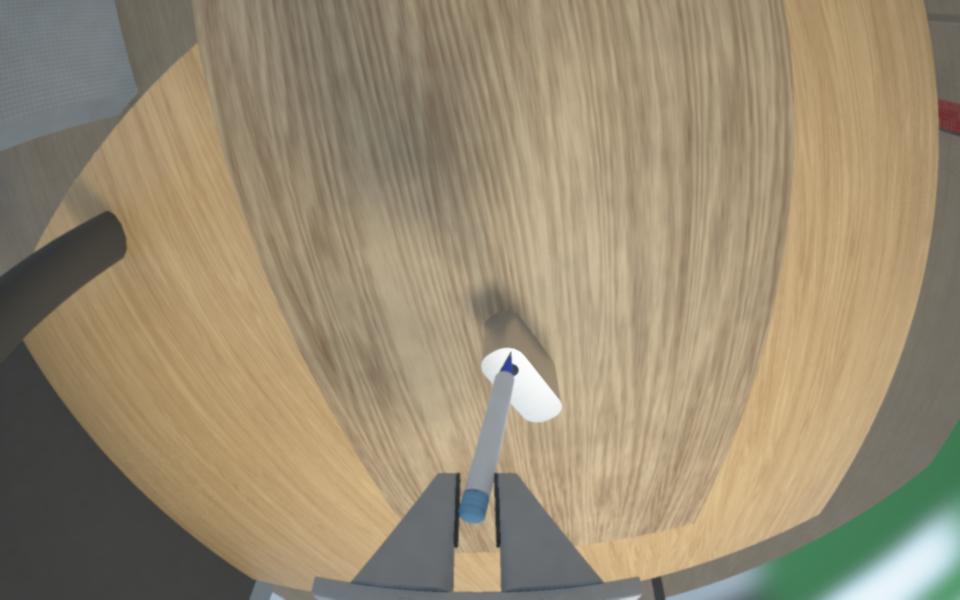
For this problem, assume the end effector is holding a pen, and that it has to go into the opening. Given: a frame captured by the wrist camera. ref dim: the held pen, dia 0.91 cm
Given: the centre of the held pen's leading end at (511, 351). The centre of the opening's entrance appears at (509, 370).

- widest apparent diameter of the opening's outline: 19 px
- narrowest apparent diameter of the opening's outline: 15 px
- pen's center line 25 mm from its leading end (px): (503, 385)
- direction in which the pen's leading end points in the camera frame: [0.20, -0.48, 0.85]
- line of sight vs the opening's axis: 40°
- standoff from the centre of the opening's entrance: 4 mm
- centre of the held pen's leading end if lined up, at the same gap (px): (509, 375)
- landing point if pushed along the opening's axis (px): (510, 346)
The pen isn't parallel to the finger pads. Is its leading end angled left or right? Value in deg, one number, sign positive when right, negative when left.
12
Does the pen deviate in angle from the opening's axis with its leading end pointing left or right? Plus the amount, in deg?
8° right
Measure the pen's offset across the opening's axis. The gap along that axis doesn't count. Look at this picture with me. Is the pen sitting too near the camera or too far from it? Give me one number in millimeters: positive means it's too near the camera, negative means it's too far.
+16 mm
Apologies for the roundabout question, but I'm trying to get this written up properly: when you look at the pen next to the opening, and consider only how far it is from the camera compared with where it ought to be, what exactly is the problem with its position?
It's too close to the camera
